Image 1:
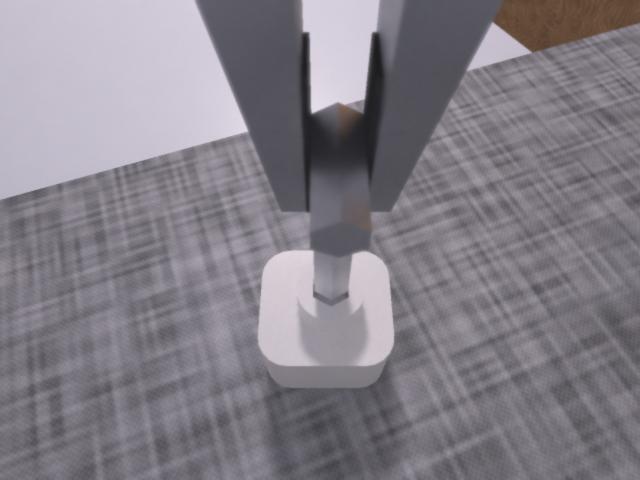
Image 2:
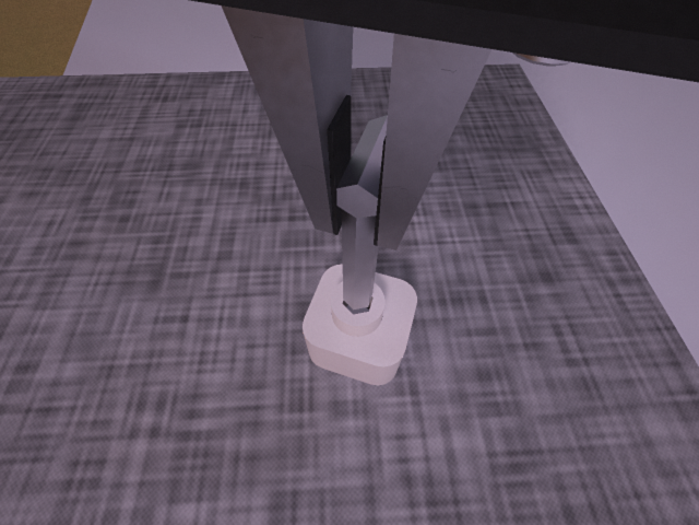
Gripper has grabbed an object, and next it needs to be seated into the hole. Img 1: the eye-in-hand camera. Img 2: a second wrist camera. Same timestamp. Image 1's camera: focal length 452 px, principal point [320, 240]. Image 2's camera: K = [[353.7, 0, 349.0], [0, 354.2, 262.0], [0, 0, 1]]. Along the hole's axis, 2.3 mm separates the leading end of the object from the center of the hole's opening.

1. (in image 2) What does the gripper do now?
It's lined up and straight, so push it straight in.
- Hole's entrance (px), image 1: [330, 287]
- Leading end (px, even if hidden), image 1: [331, 283]
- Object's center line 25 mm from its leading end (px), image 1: [333, 227]
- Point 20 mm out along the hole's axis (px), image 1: [332, 247]
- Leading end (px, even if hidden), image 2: [357, 297]
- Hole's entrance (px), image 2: [357, 300]
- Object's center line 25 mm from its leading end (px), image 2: [360, 251]
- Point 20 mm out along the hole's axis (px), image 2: [359, 266]
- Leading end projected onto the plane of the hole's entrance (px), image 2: [357, 301]
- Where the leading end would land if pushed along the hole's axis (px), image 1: [330, 287]
